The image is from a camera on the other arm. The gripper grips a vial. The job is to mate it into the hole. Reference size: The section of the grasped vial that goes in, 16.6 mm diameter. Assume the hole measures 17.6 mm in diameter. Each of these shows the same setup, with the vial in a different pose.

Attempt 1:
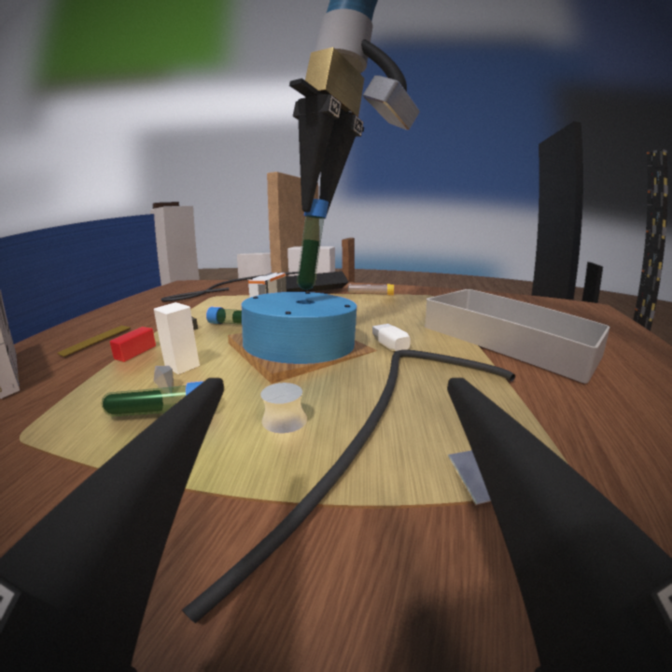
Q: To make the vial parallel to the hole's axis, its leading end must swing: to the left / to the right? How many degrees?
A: 6° right
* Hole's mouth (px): [305, 302]
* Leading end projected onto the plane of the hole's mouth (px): [304, 301]
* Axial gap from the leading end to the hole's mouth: 10.8 mm

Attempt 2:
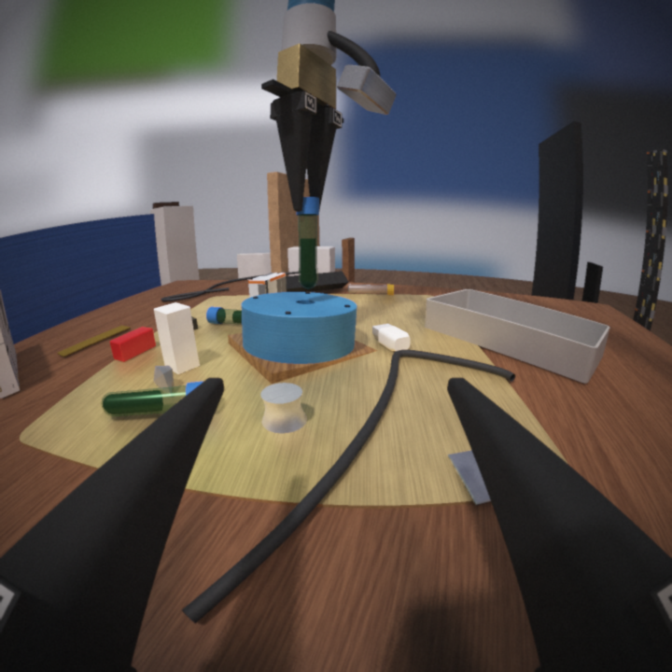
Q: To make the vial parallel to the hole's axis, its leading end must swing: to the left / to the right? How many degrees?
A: 3° left
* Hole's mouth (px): [305, 302]
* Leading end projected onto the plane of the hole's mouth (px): [308, 301]
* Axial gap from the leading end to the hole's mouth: 12.0 mm

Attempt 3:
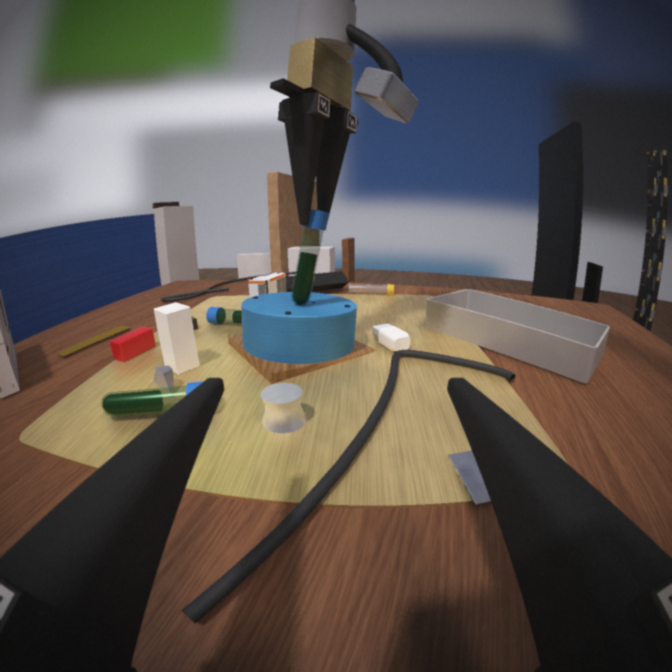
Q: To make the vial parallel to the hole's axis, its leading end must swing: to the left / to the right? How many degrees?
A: 9° right
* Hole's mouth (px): [305, 302]
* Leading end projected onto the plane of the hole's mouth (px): [299, 305]
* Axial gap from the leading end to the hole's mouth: 0.4 mm

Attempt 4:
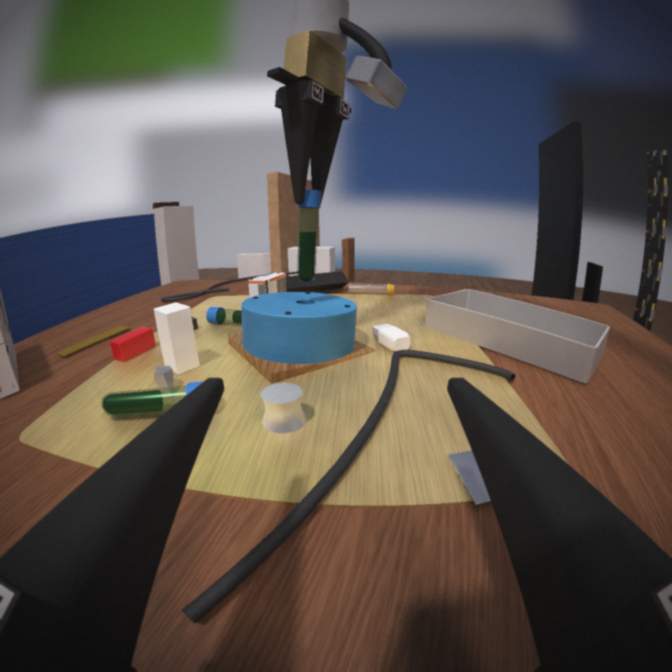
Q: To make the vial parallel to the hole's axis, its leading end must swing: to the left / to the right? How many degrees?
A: 0°
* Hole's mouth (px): [305, 302]
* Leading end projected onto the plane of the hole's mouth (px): [305, 302]
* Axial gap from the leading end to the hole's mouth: 17.8 mm

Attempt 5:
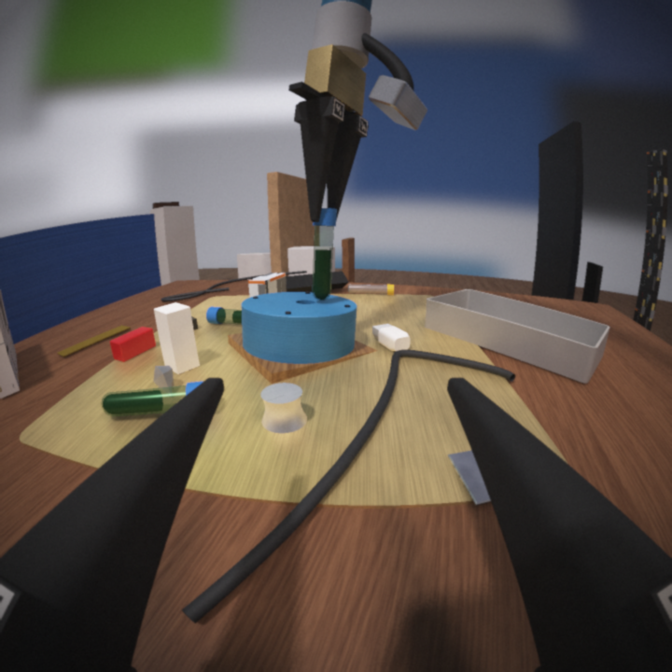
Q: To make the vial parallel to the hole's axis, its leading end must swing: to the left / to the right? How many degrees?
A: 0°
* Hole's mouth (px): [305, 302]
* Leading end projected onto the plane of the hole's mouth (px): [321, 302]
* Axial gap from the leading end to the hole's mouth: 2.4 mm

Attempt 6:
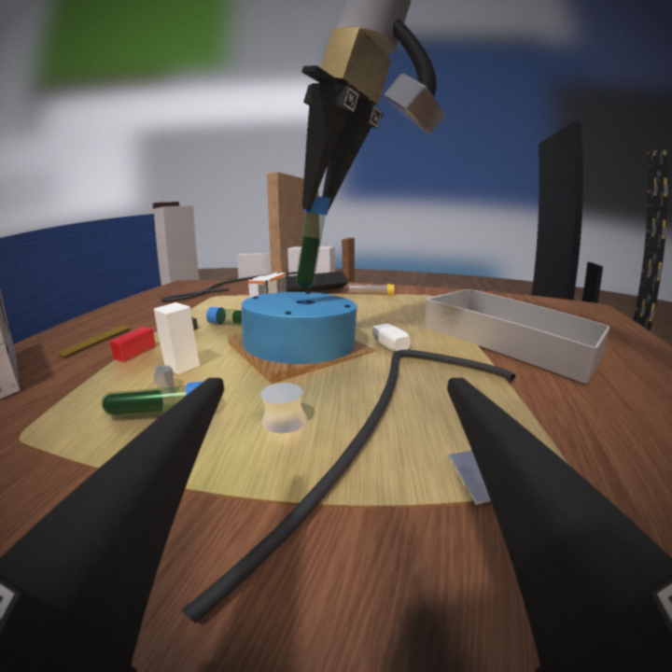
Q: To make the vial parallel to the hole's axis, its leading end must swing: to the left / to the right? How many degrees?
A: 7° right
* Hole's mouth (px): [305, 302]
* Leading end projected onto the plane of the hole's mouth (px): [303, 302]
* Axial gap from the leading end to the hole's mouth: 13.2 mm

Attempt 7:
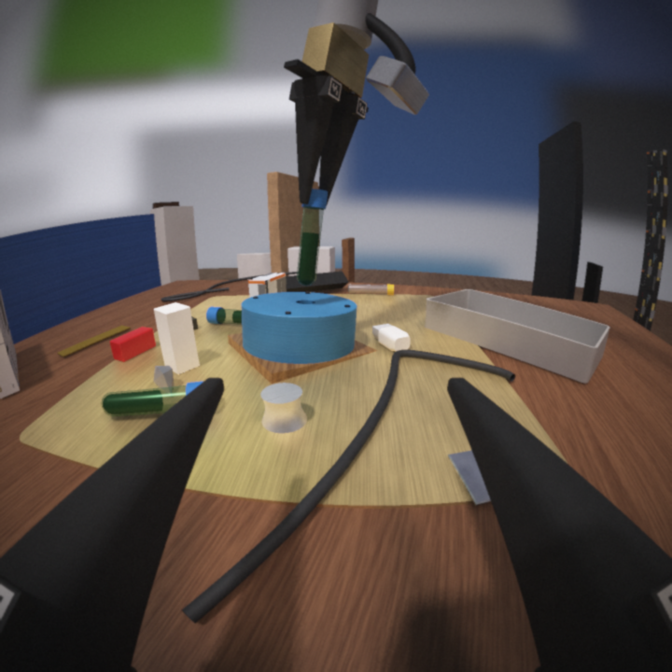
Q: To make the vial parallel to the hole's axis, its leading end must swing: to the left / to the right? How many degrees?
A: 4° right
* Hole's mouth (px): [305, 302]
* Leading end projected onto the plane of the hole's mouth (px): [305, 305]
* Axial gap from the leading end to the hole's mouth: 17.1 mm

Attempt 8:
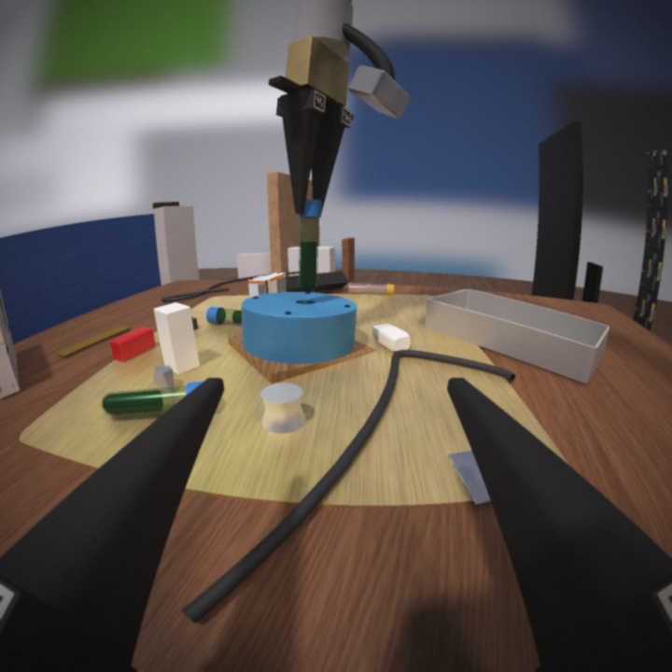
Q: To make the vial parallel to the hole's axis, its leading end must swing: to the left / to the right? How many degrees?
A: 1° left
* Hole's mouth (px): [305, 302]
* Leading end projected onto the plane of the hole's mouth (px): [307, 302]
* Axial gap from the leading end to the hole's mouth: 9.4 mm
